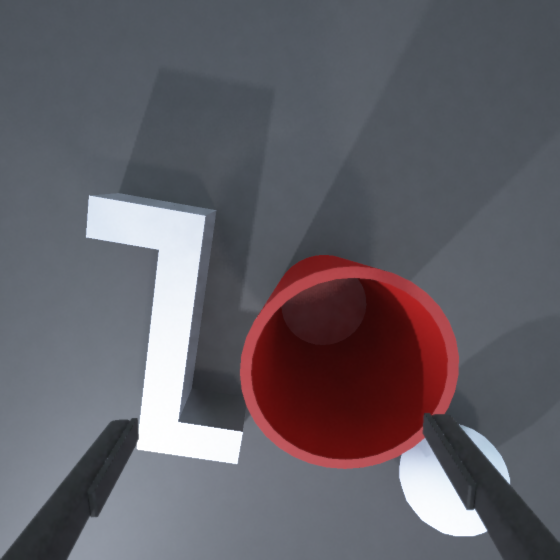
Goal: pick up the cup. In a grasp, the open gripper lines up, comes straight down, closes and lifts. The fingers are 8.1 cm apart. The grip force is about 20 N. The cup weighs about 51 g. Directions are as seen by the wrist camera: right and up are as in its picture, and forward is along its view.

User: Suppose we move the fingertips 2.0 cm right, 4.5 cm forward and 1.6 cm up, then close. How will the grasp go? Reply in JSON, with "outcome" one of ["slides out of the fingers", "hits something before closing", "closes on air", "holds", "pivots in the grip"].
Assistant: {"outcome": "holds"}
